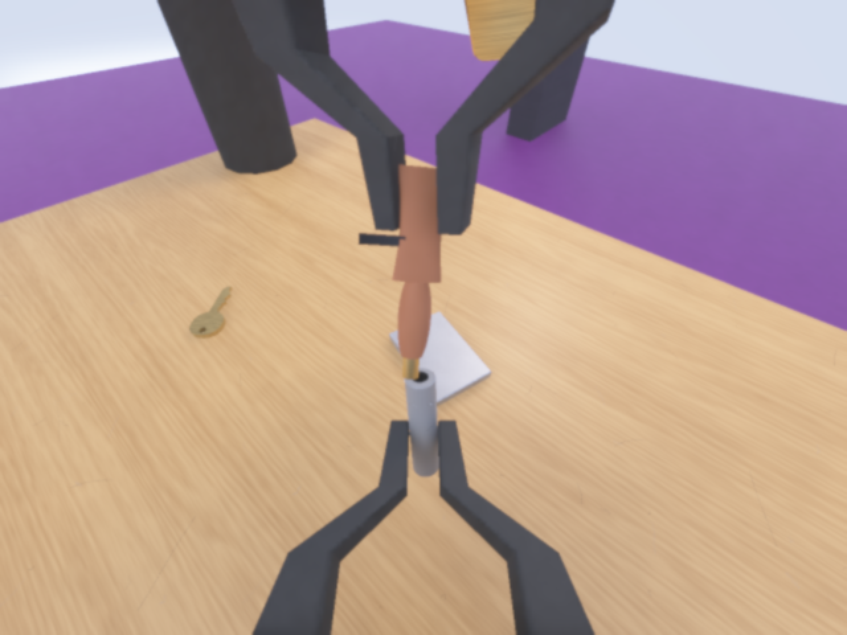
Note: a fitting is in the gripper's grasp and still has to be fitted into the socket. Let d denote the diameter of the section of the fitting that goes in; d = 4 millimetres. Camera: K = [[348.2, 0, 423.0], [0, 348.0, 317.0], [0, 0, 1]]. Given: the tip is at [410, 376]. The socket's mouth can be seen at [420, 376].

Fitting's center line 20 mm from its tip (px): [415, 297]
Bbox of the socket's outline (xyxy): [411, 371, 428, 382]
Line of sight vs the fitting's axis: 63 deg
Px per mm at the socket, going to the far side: 2.5
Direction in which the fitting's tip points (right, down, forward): [-0.08, 0.95, 0.29]
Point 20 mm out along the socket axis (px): [415, 311]
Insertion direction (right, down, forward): [0.05, 0.86, 0.51]
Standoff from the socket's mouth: 4.6 mm
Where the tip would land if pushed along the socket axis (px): [411, 390]
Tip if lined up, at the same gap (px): [419, 363]
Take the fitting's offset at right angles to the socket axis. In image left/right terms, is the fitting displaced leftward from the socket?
Yes
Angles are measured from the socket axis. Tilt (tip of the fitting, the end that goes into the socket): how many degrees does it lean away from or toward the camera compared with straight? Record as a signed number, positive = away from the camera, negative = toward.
-13°
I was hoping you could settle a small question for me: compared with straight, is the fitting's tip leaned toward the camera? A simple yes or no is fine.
Yes
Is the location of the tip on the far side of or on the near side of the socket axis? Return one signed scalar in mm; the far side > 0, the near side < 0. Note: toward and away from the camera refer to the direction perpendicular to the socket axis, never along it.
-4.9
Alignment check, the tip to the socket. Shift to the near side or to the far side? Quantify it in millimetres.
Far side, 4.9 mm
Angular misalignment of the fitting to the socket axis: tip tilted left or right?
Left
